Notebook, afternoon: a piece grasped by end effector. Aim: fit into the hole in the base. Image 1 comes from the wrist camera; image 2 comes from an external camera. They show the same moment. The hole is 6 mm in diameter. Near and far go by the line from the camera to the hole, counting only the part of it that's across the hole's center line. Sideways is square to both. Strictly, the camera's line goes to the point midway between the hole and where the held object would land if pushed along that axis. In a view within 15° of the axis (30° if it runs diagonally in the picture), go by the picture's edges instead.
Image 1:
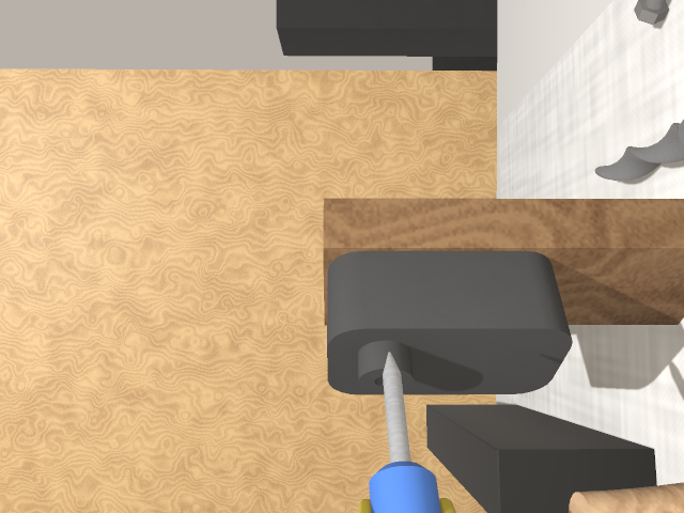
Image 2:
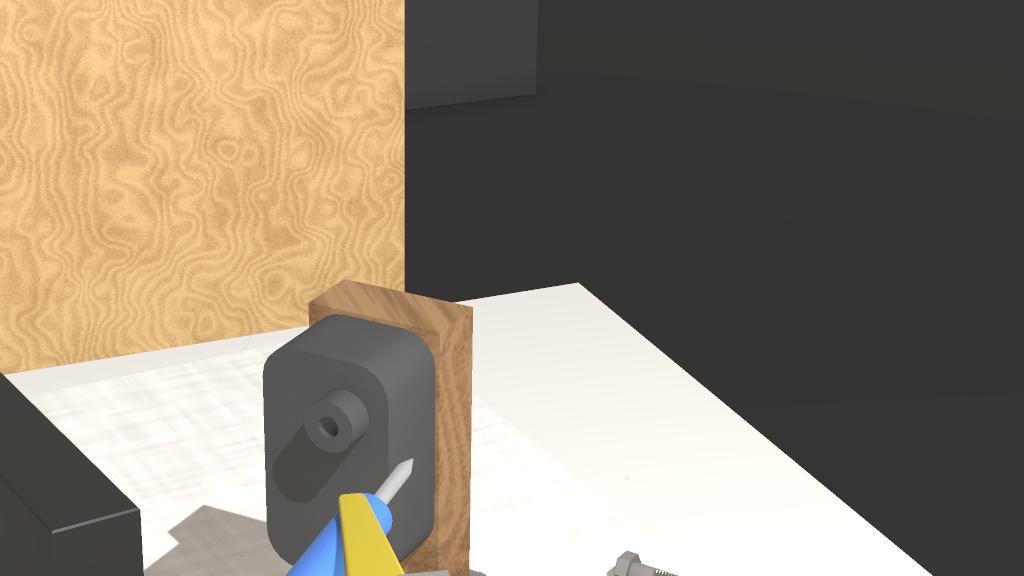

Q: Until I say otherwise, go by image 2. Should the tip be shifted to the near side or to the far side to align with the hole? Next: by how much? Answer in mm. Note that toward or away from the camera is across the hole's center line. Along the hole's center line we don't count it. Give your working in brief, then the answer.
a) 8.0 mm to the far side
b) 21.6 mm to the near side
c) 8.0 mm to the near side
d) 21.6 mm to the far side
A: Image 2: tip at (412, 459), hole at (328, 427)
Image 1: tip at (389, 352), hole at (385, 381)
Let g be the gap along the axis, d the offset away from image 2's camera, and s the offset downward in image 2
s ≈ 19.8 mm
In image 2 it looks -11.8 mm out along the axis: 0.65 g + 0.76 d - 0.02 s = -11.8
In image 1 it looks -6.2 mm out along the axis: 0.89 g + 0.34 d - 0.29 s = -6.2
Solving: g = 7.7 mm, d = -21.6 mm
=> d
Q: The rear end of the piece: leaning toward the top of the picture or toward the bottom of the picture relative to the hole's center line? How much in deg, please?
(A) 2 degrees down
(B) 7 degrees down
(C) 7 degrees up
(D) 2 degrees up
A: B
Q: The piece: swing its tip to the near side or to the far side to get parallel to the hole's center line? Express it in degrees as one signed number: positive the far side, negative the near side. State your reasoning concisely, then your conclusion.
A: Tip at (412, 459)
50 mm back along its center line: (336, 555)
If it were straight, that would be at (308, 546)
The difference has a component of 14.6 px to the near side
At about 3.21 px/mm, that's 14.6 / 3.21 = 4.5 mm
Its rear end leans asin(4.5 / 50) = 5° that way, so its tip points to the far side
=> -5
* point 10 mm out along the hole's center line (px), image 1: (387, 416)
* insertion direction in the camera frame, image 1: [-0.01, -0.79, 0.62]
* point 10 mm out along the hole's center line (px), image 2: (308, 442)
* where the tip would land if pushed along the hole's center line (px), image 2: (427, 446)
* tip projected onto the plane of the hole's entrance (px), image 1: (387, 322)
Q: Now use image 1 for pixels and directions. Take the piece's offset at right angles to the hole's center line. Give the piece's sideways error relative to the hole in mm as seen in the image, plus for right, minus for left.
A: +1.3 mm
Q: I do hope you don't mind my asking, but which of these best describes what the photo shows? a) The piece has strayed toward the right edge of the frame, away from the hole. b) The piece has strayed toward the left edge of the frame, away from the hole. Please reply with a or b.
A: a
